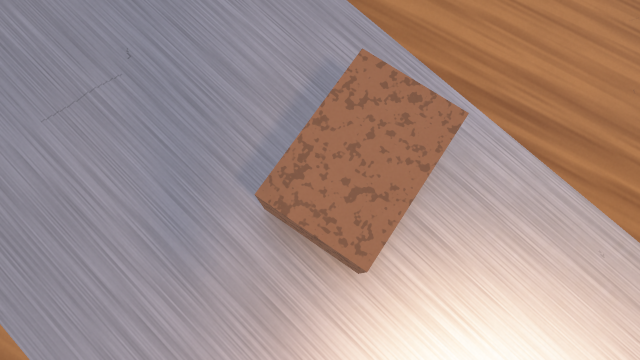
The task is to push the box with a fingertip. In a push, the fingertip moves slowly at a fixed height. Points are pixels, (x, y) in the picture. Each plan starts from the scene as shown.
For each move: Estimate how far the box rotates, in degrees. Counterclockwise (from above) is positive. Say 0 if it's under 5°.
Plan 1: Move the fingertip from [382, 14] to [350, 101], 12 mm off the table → 6
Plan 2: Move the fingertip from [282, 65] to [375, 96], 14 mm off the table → -28
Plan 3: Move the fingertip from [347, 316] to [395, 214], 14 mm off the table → 30
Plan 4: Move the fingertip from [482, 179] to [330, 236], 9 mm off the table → -18
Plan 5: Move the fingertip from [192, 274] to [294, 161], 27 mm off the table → -18
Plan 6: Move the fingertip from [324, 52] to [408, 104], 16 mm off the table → -36
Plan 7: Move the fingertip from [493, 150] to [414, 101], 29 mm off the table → 28
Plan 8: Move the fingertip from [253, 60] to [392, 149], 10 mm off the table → -50
